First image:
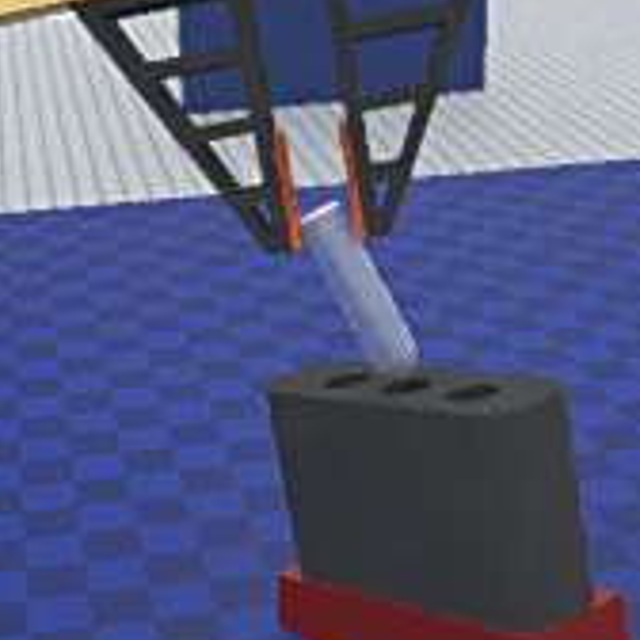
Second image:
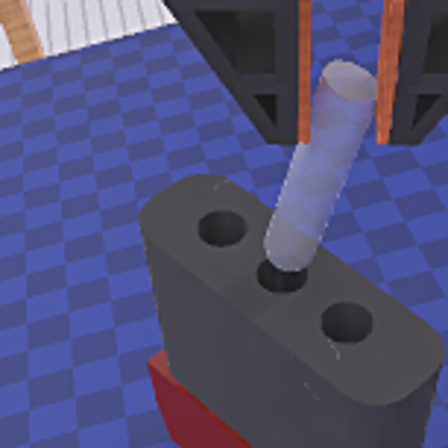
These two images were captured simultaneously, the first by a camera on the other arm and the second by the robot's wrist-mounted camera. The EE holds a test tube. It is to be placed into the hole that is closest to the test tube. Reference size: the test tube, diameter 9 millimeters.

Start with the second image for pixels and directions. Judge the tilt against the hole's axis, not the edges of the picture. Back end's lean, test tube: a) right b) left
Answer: a

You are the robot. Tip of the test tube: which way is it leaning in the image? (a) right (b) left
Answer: b
